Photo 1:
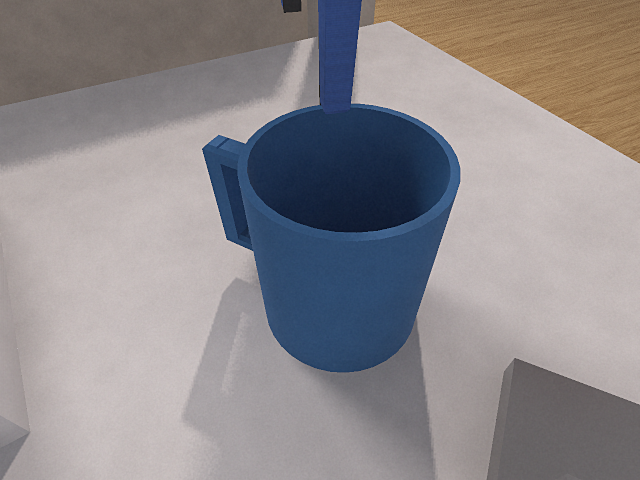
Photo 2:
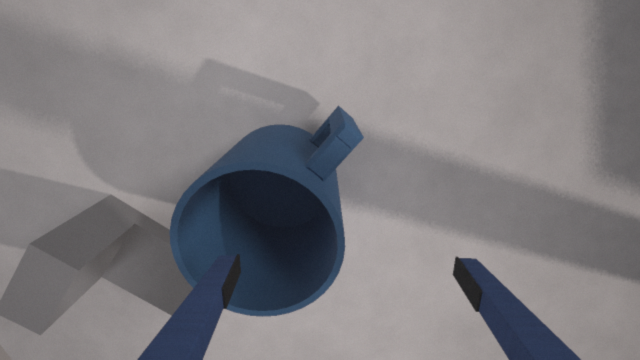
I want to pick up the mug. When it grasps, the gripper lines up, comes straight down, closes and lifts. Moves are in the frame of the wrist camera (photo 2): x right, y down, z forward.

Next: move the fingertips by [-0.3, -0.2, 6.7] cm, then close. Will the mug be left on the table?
No
